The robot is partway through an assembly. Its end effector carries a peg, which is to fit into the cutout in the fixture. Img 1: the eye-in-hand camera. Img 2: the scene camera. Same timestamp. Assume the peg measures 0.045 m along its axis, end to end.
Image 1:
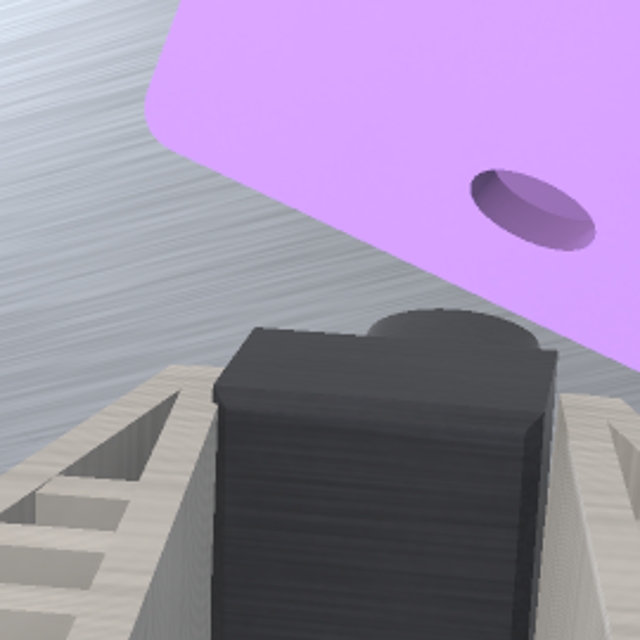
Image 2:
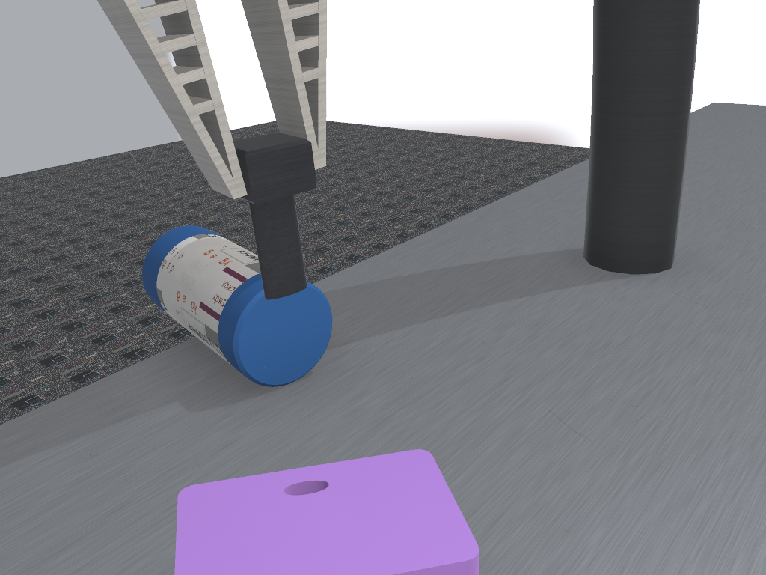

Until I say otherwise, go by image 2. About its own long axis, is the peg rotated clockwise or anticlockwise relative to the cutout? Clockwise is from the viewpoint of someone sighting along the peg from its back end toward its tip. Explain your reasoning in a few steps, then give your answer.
Across its tip, its midline runs from (266, 299) to (306, 286)
Matched to the cutout, that would run from (263, 296) to (308, 288)
So it's rolled about 21° anticlockwise
=> anticlockwise
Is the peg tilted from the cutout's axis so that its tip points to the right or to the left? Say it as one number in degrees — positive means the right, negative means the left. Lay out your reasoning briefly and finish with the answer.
Tip at (286, 292)
30 mm back along its center line: (271, 194)
If it were straight, that would be at (278, 193)
The difference has a component of 7.2 px to the left
At about 3.6 px/mm, that's 7.2 / 3.6 = 2.0 mm
Its back end leans asin(2.0 / 30) = 4° that way, so its tip points to the right
=> 4
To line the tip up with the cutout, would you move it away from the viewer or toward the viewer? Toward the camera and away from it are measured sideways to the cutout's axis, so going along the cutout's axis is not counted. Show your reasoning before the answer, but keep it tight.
Image 2: tip at (286, 292), cutout at (306, 487)
Image 1: tip at (452, 342), cutout at (532, 210)
Let g be the gap along the axis, d the offset away from image 2's camera, and s the offset to the right in image 2
s ≈ -1.2 mm
In image 2 it looks 56.0 mm out along the axis: 0.8 g + 0.6 d = 56.0
In image 1 it looks 12.0 mm out along the axis: 0.23 g + 0.97 d + 0.09 s = 12.0
Solving: g = 73.8 mm, d = -5.0 mm
=> away
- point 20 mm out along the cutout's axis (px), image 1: (507, 247)
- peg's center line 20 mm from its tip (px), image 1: (421, 423)
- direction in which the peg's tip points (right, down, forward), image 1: [0.17, -0.37, 0.91]
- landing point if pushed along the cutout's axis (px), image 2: (303, 497)
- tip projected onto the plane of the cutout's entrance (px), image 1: (563, 177)
